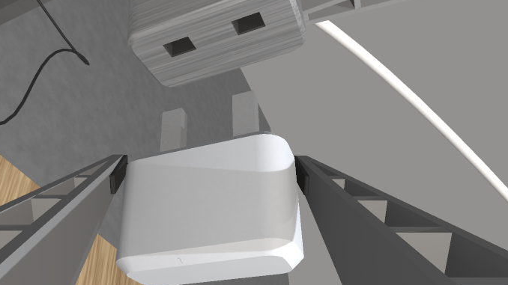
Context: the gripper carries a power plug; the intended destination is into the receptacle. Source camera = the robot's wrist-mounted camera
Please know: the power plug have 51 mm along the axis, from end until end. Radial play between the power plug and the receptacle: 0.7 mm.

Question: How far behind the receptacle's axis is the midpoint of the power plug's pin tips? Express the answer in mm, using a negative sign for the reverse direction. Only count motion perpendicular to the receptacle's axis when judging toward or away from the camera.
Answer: 7.6

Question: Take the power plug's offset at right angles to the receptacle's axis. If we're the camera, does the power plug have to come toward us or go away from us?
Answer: toward us

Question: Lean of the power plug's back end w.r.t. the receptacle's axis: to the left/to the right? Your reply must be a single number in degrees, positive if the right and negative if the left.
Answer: -3

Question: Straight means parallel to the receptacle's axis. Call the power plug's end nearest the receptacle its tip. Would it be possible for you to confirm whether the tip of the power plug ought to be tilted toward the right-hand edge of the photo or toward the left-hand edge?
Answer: It ought to be tilted toward the left-hand edge.

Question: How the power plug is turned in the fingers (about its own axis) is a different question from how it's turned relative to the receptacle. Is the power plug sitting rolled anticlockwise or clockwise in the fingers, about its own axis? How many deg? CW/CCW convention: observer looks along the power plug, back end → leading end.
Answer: Anticlockwise, 22°

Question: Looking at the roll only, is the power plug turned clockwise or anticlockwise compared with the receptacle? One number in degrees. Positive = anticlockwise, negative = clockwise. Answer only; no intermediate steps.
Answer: -1

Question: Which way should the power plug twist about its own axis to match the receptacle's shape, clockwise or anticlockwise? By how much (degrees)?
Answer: Anticlockwise, 1°

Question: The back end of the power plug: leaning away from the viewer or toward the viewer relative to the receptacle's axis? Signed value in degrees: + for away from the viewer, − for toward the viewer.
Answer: -3

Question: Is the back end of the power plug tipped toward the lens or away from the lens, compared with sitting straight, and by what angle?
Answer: Toward the lens, 3°

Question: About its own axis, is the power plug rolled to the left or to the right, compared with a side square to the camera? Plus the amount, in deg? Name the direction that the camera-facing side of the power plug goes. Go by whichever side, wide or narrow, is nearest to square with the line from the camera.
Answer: Left, 22°
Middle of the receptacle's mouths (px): (213, 35)
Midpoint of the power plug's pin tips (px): (209, 104)
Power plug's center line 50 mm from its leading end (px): (207, 270)
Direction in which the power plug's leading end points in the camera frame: [0.00, -0.88, 0.47]
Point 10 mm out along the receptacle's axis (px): (215, 62)
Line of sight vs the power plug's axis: 53°
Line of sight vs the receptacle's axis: 47°
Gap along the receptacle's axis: 18.9 mm
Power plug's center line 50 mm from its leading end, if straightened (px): (219, 272)
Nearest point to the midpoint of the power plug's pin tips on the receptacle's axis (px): (216, 87)
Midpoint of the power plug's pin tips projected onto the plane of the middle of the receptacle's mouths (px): (206, 53)
